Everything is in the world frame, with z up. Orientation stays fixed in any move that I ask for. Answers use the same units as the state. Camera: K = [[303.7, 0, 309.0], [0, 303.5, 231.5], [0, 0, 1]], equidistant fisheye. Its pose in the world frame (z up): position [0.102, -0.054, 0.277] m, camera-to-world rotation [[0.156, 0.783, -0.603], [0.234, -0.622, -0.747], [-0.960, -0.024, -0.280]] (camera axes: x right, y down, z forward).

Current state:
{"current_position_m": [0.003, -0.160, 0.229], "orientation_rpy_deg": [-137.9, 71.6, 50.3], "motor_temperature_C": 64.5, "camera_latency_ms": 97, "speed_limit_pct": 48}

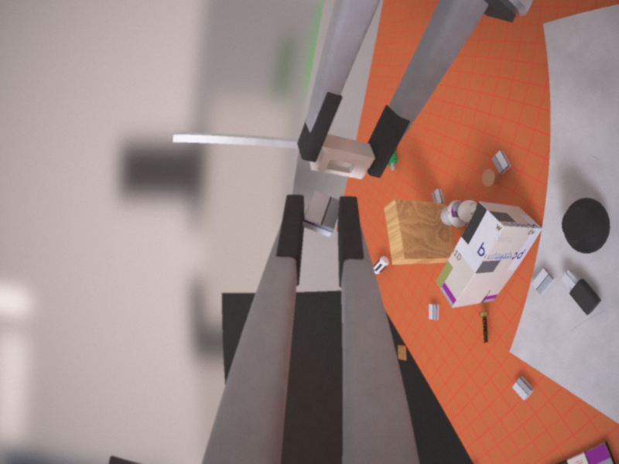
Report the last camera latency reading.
97 ms
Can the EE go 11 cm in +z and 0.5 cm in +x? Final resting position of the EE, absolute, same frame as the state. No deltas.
[0.008, -0.160, 0.339]
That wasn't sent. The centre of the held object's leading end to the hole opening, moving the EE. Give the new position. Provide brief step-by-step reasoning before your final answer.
Now at [0.003, -0.160, 0.229]
Move by [-0.022, 0.005, -0.011]
x: 0.003 - 0.022 = -0.019
y: -0.160 + 0.005 = -0.155
z: 0.229 - 0.011 = 0.218
=> [-0.019, -0.155, 0.218]
